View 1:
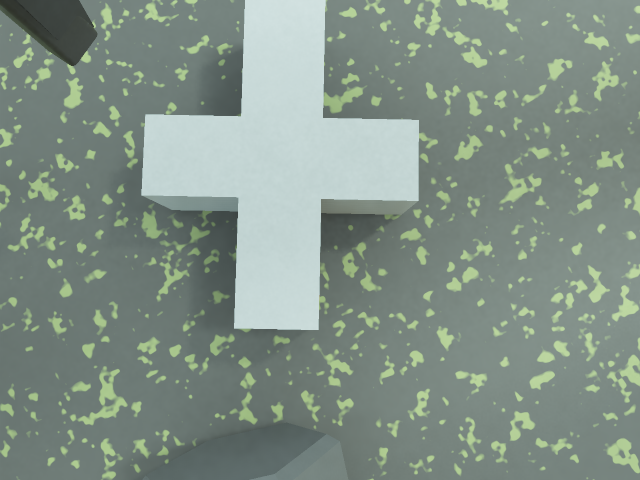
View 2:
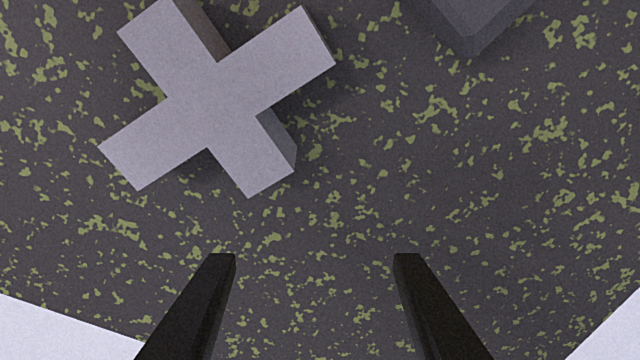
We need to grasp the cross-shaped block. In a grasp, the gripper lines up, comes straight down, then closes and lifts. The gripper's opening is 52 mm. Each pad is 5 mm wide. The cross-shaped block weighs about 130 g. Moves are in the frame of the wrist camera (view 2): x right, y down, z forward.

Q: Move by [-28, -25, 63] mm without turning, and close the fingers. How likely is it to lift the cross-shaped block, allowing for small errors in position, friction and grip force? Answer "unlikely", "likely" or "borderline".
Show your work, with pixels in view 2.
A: Open fingertips: [205, 183] and [311, 183]
Their height above the table: 20 mm
Way in: clear.
The fingers overlap it by 14 mm from their tips.
They meet a corner or a slope.
That's too steep for friction to hold.
Answer: unlikely
